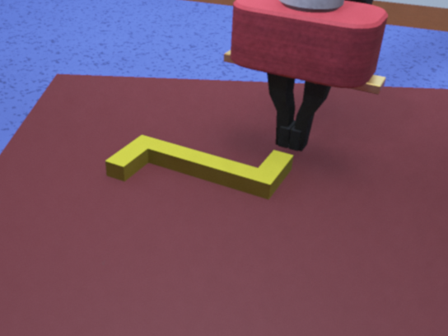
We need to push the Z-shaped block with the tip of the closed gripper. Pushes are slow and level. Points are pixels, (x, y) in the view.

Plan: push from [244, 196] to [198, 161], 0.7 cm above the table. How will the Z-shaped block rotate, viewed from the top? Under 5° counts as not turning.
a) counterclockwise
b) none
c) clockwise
a
